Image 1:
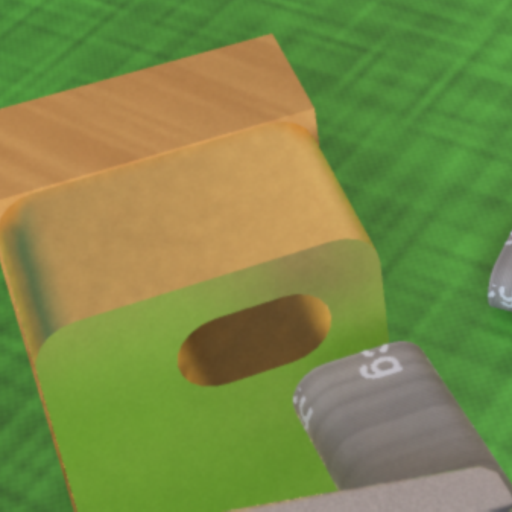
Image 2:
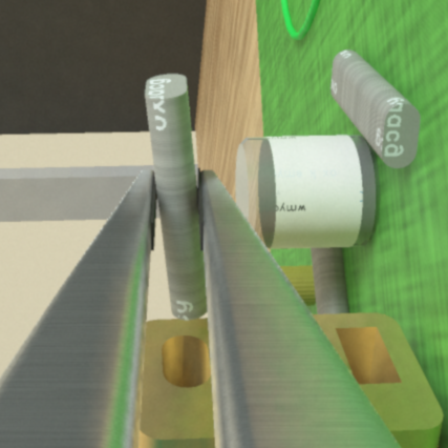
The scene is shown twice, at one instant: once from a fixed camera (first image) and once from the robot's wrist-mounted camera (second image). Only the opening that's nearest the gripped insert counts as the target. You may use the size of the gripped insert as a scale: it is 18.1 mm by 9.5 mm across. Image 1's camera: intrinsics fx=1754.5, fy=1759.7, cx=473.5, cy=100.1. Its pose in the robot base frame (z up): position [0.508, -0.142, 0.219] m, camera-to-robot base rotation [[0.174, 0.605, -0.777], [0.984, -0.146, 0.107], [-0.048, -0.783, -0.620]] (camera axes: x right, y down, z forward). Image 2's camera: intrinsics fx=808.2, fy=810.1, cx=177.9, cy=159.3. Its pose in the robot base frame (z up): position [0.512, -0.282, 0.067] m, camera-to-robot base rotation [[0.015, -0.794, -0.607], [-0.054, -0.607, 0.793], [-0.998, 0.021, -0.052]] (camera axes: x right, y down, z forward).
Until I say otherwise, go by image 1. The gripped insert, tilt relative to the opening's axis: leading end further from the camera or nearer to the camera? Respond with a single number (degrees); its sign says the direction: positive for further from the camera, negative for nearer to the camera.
5
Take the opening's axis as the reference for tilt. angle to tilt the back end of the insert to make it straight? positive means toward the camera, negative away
-5°
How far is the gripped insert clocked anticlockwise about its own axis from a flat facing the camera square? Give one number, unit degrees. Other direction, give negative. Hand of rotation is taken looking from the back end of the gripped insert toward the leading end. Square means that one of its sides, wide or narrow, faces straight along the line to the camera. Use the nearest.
-19
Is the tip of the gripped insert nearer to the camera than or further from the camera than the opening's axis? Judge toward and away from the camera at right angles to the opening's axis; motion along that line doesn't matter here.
Further
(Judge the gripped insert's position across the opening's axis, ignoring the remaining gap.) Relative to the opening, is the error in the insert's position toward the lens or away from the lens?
Away from the lens
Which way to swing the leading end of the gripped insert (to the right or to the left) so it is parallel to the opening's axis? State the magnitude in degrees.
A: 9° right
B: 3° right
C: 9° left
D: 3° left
B
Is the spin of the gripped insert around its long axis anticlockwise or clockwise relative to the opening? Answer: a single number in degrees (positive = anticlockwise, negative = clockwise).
-3
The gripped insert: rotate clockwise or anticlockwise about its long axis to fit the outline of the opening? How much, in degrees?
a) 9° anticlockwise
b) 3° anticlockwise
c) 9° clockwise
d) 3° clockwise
b
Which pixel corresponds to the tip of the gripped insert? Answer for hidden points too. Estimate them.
[360, 382]
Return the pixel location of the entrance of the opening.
[255, 340]
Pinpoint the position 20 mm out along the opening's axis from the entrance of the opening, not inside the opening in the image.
[303, 450]
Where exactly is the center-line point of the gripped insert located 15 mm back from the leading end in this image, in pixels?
[405, 456]
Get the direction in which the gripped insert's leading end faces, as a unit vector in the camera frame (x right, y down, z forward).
[-0.41, -0.47, 0.78]
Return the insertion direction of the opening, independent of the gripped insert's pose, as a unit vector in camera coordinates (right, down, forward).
[-0.38, -0.56, 0.74]
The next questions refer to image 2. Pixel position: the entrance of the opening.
[185, 360]
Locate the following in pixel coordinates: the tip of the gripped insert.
[189, 300]
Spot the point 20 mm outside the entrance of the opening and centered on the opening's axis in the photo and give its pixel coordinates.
[186, 294]
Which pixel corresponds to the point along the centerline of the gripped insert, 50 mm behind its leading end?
[169, 120]
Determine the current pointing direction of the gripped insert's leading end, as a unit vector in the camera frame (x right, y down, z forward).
[0.10, 0.92, 0.39]
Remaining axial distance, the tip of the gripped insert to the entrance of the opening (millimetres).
11.2 mm
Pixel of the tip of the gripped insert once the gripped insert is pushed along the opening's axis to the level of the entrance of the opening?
[189, 335]
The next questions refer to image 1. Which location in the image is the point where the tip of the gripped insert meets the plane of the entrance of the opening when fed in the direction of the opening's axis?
[331, 324]
